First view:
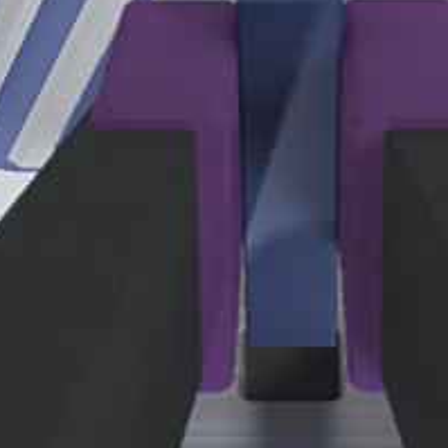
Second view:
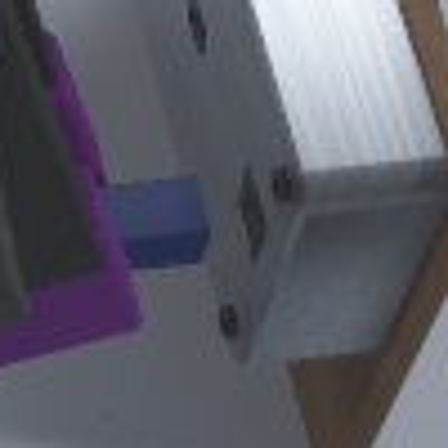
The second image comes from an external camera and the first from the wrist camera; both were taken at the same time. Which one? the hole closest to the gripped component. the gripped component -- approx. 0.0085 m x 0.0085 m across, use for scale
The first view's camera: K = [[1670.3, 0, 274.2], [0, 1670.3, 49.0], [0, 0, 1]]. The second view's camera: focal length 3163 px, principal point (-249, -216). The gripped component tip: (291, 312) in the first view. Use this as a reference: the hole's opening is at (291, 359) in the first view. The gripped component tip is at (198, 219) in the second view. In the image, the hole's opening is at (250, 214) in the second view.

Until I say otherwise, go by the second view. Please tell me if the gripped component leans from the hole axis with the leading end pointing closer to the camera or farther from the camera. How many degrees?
0 degrees

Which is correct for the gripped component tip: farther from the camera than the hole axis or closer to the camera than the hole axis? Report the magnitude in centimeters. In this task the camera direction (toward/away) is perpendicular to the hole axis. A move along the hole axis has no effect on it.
0.0 cm

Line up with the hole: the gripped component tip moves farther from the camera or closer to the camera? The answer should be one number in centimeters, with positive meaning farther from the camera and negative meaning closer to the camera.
0.0

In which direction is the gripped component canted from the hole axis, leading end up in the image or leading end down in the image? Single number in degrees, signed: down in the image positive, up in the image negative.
0

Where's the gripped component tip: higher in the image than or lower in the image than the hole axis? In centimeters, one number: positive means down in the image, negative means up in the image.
0.0
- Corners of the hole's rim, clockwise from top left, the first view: (242, 322), (339, 322), (342, 398), (240, 398)
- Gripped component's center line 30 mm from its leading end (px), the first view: (289, 69)
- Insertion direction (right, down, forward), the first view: [0.01, 0.78, 0.62]
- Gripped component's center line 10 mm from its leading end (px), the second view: (122, 228)
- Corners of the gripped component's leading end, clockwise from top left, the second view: (196, 173), (212, 232), (200, 265), (184, 206)
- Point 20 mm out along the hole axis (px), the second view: (98, 231)
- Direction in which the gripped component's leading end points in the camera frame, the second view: [0.99, -0.09, 0.14]
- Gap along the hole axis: 0.7 cm
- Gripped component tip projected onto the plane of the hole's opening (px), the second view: (250, 213)
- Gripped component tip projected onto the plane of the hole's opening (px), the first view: (291, 361)
